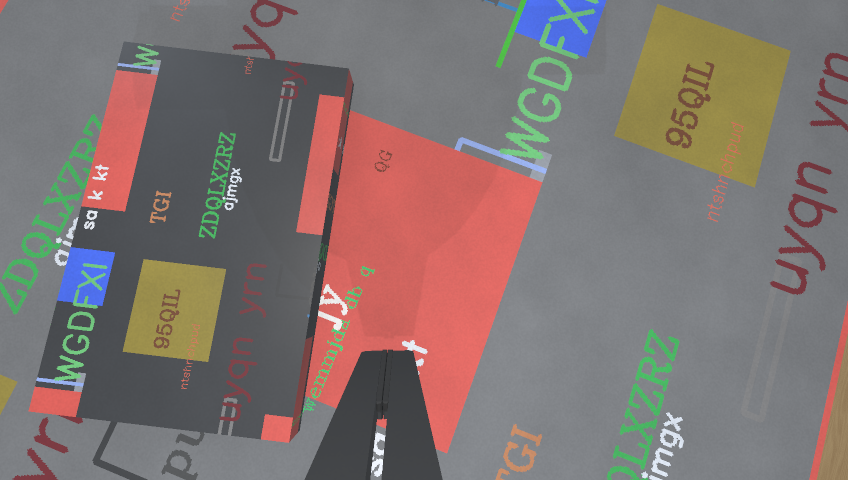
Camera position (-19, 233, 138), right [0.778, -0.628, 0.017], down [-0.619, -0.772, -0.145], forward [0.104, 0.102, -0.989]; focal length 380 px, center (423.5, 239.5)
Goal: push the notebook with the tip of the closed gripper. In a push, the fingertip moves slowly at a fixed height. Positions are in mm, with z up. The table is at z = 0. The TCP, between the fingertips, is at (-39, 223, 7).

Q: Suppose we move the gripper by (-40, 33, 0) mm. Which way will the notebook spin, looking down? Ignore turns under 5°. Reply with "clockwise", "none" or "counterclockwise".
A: clockwise

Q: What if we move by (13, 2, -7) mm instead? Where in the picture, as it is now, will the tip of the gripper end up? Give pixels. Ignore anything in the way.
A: (414, 324)

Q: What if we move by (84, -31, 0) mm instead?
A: (632, 271)

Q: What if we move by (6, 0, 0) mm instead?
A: (402, 345)

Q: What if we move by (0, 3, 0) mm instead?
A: (381, 348)
